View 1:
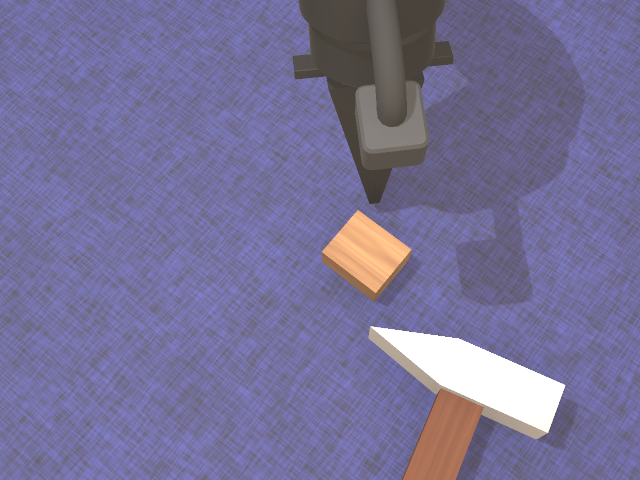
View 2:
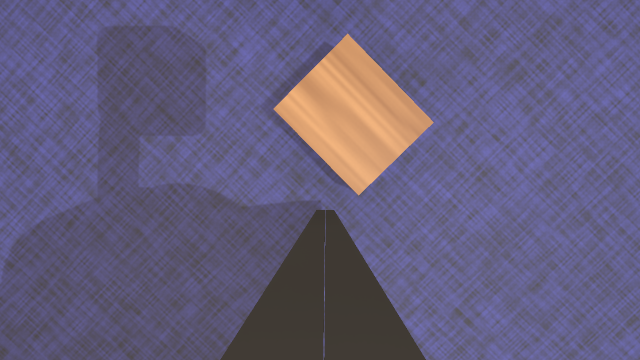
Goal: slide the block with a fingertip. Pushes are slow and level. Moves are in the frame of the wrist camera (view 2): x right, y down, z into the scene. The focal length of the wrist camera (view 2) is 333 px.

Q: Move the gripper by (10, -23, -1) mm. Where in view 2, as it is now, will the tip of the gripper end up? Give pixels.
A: (352, 160)

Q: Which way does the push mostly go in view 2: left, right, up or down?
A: up

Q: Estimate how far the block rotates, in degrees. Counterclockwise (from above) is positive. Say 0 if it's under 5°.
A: 14
